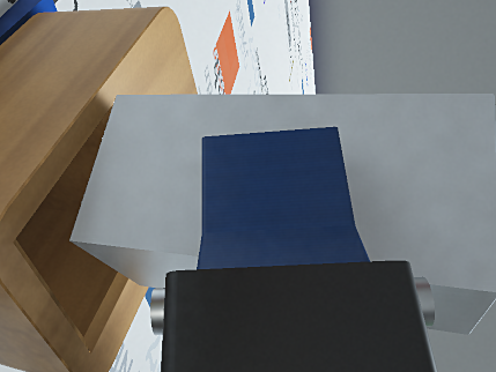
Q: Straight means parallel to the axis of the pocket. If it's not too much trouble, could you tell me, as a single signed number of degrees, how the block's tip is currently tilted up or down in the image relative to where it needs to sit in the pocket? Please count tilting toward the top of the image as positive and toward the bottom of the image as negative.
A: -1.5°
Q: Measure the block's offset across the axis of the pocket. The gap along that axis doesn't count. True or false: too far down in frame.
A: False
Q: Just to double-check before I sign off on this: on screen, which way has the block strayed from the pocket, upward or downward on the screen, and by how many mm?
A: Upward, 7.3 mm
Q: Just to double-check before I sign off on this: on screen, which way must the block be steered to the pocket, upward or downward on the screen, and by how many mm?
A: Downward, 7.3 mm
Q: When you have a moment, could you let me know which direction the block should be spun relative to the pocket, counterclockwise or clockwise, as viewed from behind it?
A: Clockwise
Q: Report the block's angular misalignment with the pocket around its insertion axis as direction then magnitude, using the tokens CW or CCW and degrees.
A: CCW 20.1
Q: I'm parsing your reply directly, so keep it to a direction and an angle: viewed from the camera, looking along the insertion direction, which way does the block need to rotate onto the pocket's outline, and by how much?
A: clockwise 20.1°
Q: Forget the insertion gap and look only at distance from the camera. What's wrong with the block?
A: Too far from the camera.
